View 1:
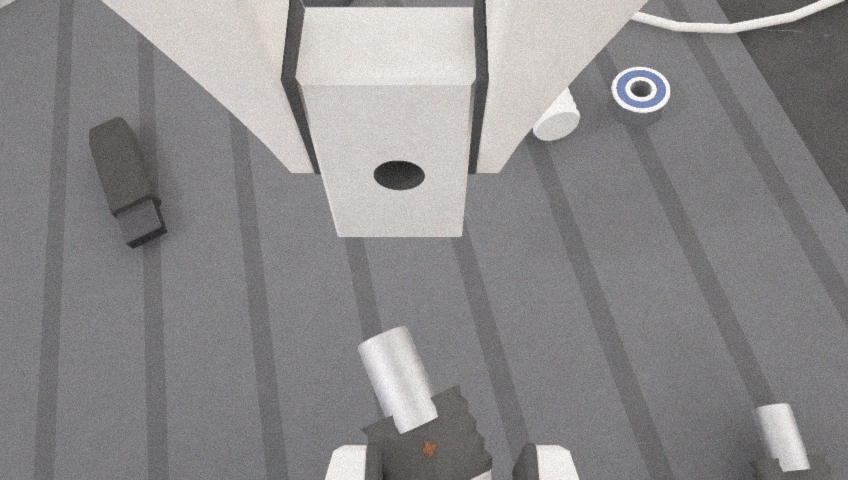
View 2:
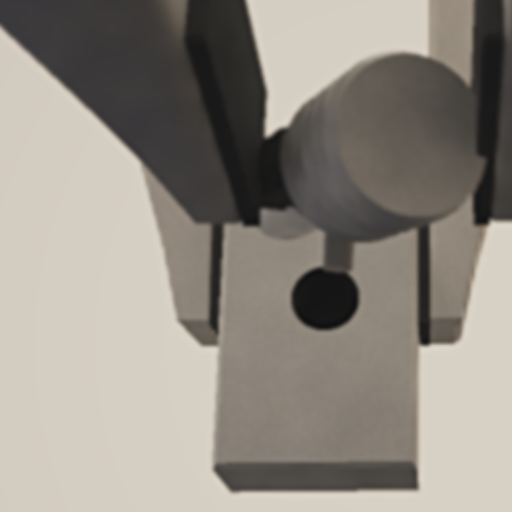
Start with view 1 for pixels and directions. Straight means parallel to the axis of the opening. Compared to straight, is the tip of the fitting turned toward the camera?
Yes
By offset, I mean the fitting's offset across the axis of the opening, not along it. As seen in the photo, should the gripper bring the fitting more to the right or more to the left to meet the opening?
It should bring it more to the right.
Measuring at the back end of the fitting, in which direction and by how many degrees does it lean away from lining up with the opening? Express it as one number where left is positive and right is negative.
-25°
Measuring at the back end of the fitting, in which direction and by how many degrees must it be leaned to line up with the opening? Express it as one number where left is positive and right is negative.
+25°
